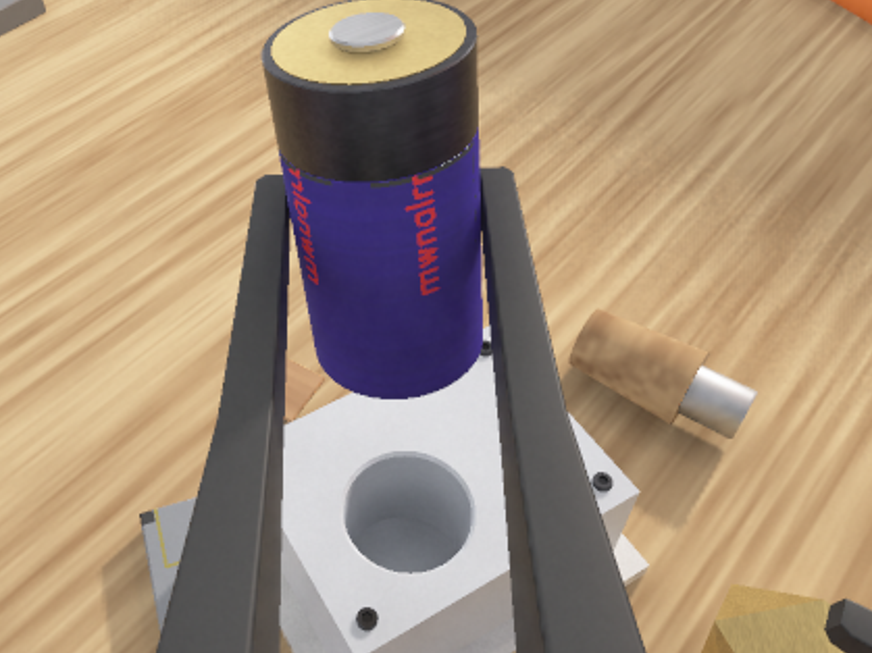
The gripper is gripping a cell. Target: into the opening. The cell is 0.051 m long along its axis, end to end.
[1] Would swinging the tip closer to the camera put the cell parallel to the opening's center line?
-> No

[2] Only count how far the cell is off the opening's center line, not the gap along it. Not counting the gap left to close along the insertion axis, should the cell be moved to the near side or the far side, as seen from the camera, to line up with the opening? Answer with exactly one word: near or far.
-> far

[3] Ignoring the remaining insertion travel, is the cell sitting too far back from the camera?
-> No.

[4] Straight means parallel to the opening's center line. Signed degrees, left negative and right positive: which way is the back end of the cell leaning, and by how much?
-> -5.8°

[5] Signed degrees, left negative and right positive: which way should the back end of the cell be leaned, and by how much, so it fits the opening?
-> +5.8°

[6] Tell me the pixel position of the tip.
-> (398, 339)

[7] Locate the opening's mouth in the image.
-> (407, 509)

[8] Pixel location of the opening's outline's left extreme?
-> (343, 505)

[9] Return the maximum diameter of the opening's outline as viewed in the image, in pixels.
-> 129

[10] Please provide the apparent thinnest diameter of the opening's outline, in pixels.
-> 116

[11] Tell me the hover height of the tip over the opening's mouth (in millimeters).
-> 62.7

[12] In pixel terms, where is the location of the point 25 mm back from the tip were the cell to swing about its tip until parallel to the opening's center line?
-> (402, 222)

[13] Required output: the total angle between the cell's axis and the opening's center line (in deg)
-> 9.4
